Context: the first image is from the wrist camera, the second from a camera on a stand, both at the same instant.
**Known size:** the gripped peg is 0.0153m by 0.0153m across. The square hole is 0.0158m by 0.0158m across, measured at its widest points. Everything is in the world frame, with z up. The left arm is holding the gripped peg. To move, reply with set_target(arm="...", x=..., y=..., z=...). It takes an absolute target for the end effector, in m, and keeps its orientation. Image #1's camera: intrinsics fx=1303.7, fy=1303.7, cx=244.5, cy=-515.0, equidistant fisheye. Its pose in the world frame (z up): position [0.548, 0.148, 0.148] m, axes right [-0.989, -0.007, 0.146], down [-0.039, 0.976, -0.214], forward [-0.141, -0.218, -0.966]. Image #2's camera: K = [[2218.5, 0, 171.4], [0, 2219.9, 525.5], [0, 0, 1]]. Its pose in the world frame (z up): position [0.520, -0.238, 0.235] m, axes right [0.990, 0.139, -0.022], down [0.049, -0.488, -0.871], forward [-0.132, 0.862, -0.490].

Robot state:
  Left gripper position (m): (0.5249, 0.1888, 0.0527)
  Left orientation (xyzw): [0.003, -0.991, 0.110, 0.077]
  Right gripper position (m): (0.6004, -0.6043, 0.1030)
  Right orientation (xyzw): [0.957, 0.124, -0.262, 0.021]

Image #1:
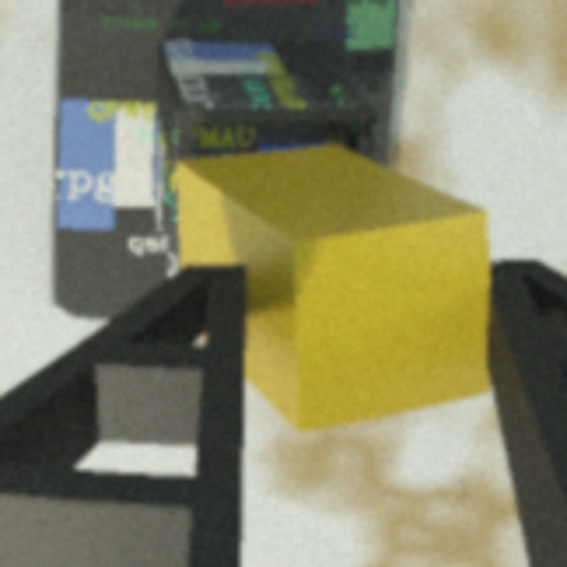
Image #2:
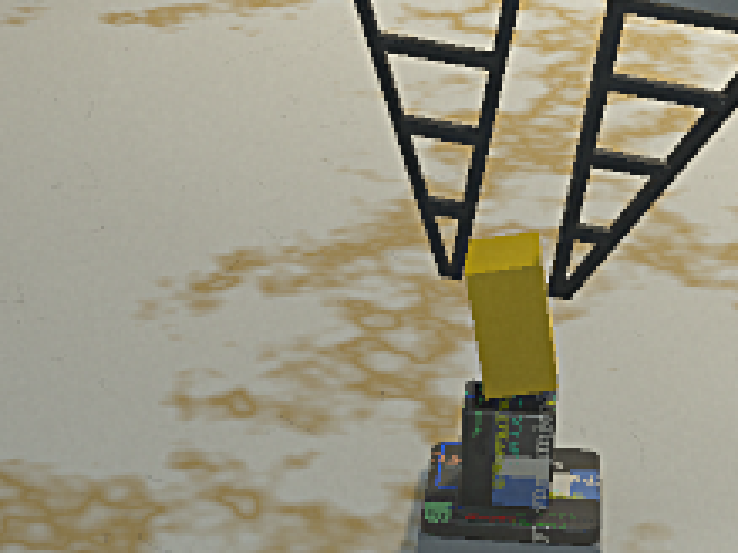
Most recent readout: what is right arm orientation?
[0.957, 0.124, -0.262, 0.021]

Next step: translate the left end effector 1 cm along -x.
set_target(arm="left", x=0.5149, y=0.1888, z=0.0527)
